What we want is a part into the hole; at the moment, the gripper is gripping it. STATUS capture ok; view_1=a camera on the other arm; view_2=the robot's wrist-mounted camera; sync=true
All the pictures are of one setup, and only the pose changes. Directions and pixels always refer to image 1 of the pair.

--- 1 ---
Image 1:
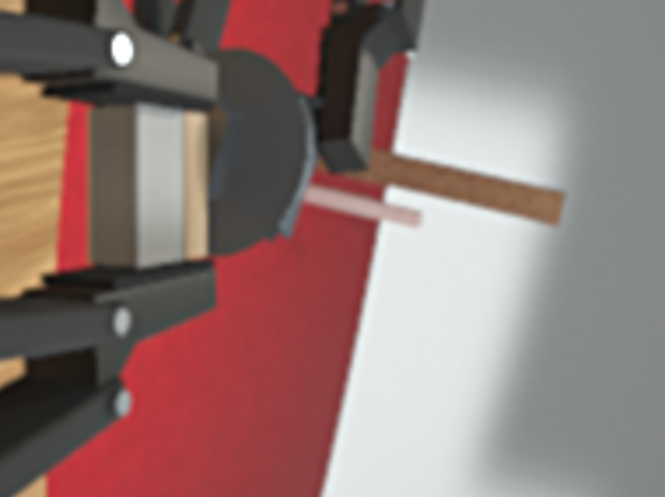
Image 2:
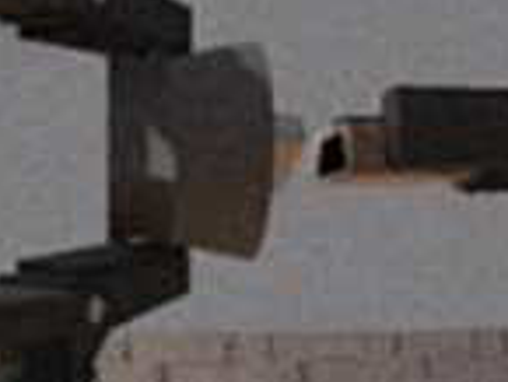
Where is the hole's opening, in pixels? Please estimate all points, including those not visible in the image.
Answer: [184, 185]

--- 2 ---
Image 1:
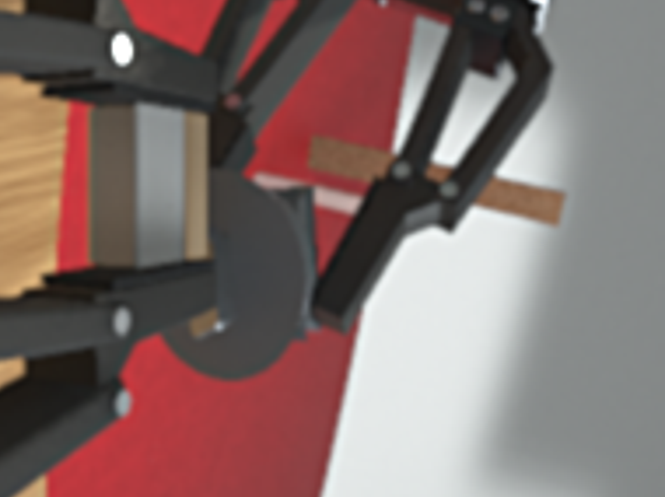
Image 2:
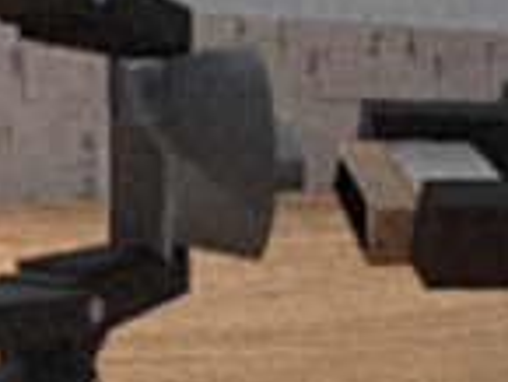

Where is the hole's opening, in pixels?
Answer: [184, 185]

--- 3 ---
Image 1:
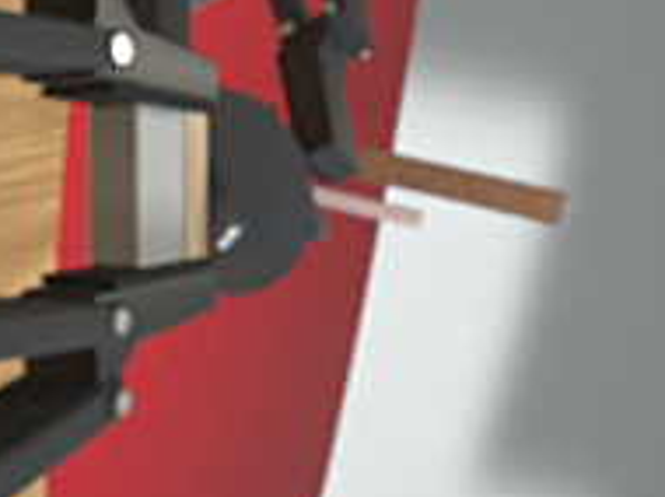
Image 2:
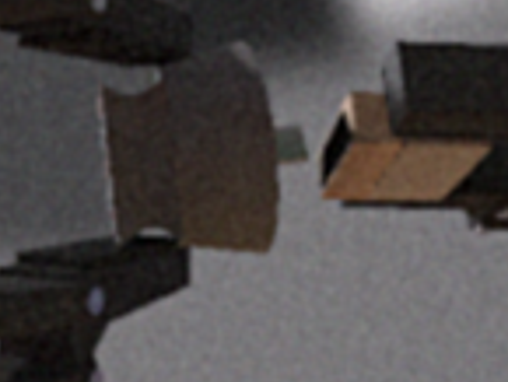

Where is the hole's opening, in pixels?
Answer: [184, 185]

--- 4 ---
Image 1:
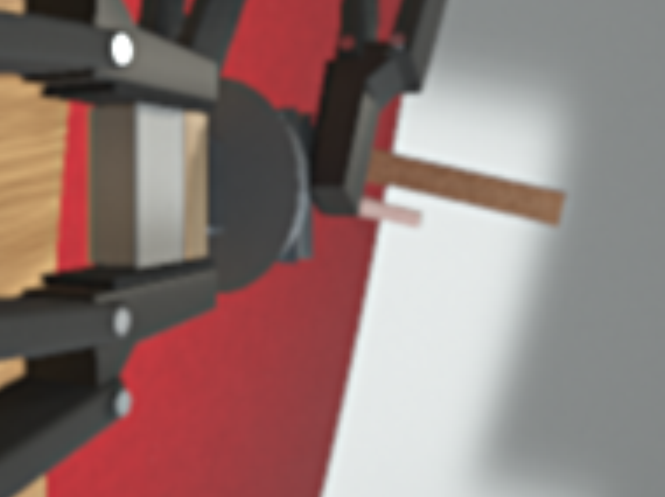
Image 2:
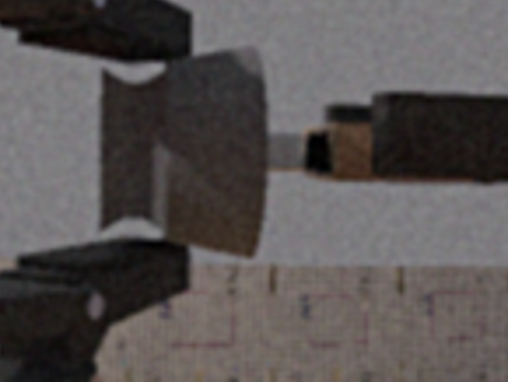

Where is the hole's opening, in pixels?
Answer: [184, 185]

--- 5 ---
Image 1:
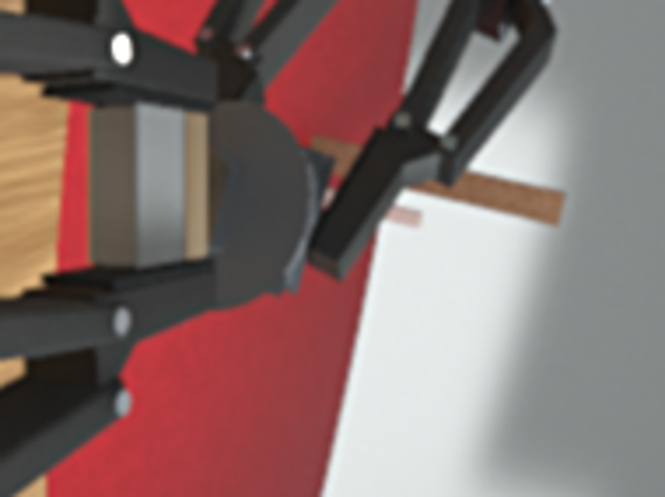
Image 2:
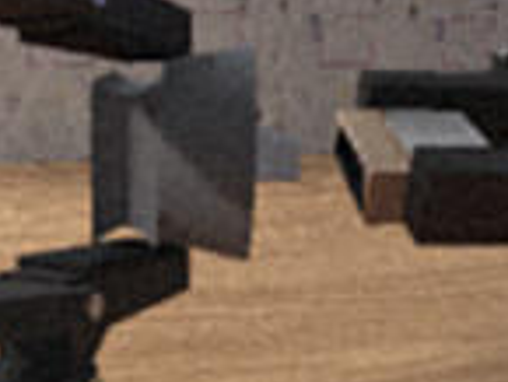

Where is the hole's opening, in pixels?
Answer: [184, 185]

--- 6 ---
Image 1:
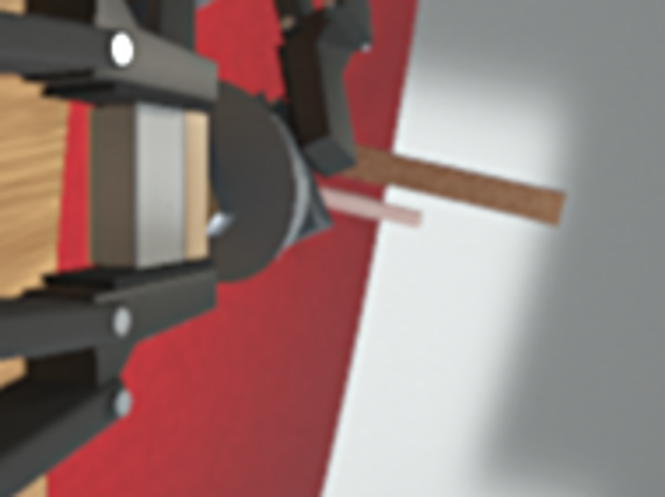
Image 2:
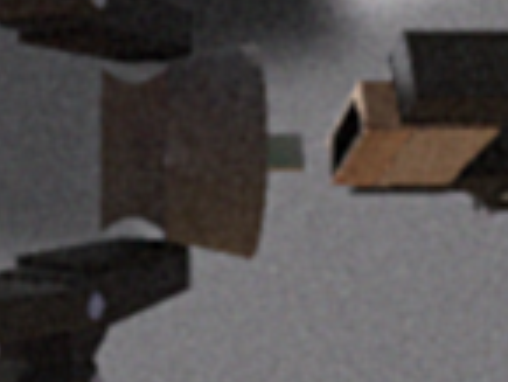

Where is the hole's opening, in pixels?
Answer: [184, 185]
